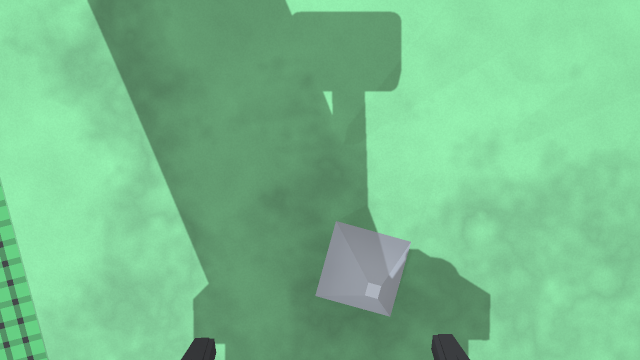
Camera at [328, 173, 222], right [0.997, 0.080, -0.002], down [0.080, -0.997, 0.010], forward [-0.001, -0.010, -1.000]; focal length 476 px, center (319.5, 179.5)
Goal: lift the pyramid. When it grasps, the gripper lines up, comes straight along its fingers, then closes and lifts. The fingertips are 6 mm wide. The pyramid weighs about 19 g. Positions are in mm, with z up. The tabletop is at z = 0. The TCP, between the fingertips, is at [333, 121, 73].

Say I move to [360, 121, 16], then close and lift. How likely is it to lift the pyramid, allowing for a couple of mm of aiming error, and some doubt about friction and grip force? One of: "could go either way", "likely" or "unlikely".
could go either way

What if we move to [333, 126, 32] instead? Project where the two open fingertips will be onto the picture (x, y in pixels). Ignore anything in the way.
[239, 296] and [408, 293]

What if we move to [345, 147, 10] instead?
[279, 239] and [431, 237]

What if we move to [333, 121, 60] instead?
[223, 331] and [423, 328]

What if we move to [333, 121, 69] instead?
[218, 340] and [428, 337]

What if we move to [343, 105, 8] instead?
[266, 329] and [417, 327]
